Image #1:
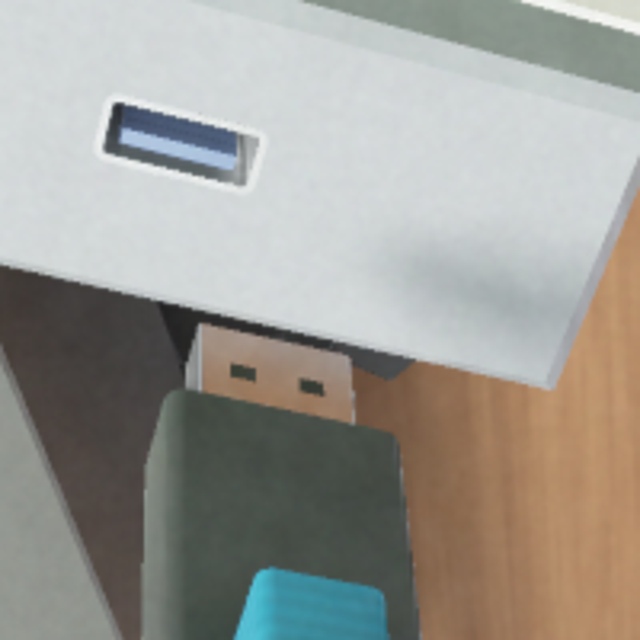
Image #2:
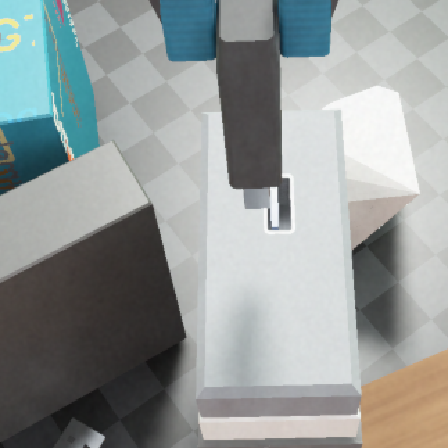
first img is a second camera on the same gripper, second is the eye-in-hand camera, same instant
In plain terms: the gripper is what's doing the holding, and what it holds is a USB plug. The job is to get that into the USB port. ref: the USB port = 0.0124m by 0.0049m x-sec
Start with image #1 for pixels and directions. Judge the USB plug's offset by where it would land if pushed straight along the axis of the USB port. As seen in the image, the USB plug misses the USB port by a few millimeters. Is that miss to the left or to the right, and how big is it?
To the right, 6.5 mm

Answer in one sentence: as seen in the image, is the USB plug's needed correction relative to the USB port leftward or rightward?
Its needed correction is leftward.

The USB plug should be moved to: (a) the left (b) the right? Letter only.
a

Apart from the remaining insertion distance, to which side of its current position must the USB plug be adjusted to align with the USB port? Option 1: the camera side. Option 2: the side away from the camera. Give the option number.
1

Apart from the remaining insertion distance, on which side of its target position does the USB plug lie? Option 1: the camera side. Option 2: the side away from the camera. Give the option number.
2
